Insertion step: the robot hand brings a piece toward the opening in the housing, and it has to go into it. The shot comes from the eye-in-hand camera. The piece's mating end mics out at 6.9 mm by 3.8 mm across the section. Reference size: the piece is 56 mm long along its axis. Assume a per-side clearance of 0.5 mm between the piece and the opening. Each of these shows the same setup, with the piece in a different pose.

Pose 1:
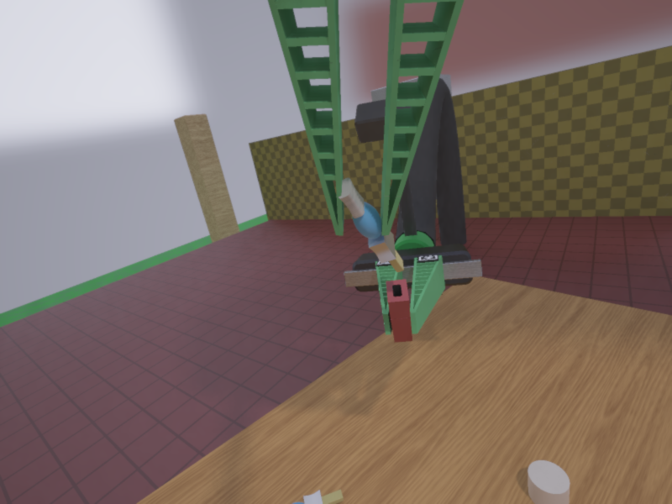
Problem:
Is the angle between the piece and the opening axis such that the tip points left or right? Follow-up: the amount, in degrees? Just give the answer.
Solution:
18° right
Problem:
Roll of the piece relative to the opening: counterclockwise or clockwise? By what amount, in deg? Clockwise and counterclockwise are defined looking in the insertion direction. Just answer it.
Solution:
1° clockwise
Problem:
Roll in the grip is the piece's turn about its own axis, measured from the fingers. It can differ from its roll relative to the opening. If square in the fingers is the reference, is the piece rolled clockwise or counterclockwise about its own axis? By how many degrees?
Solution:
1° counterclockwise
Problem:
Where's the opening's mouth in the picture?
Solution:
(397, 290)
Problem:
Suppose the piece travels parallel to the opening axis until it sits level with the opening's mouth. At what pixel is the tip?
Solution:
(402, 287)

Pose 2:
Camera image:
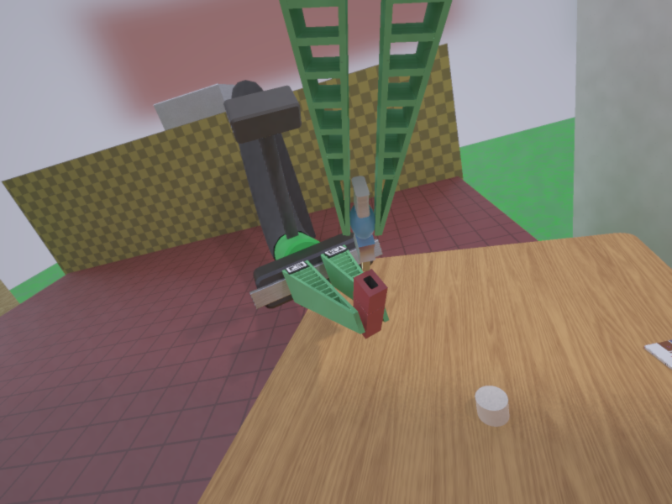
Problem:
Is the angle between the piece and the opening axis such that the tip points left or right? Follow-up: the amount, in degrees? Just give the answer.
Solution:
4° right
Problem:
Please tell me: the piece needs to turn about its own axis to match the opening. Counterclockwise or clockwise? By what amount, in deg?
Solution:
21° counterclockwise
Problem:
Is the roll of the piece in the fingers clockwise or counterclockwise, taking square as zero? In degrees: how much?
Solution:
12° counterclockwise
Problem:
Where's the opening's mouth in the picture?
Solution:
(370, 282)
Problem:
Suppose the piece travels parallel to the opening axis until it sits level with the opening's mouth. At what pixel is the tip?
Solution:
(365, 266)
